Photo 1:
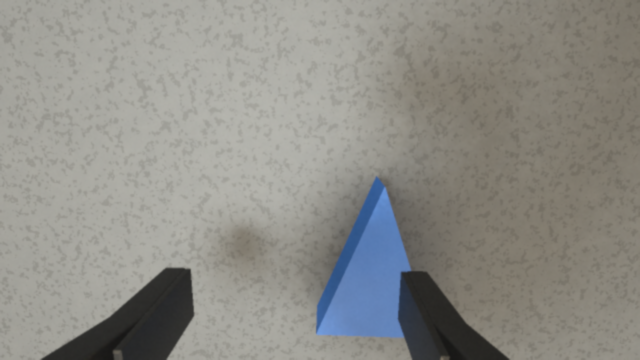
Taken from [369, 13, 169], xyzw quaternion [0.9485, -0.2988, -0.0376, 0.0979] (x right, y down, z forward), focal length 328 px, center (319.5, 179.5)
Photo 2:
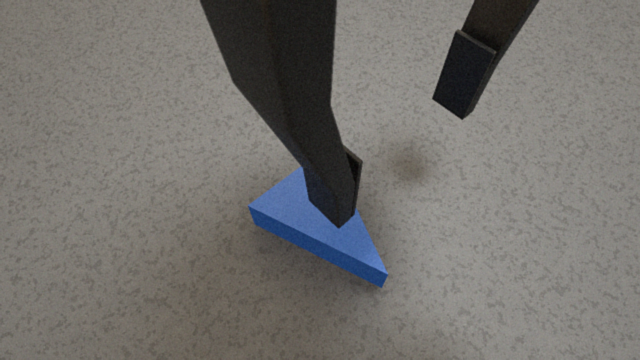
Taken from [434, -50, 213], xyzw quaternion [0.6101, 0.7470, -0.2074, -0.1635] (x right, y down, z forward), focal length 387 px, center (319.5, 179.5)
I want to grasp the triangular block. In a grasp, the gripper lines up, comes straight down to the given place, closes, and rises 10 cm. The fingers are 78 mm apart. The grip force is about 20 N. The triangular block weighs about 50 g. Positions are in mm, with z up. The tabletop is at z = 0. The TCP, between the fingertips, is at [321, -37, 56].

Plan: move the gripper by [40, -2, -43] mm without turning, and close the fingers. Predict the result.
It's held firmly, and lifts cleanly.
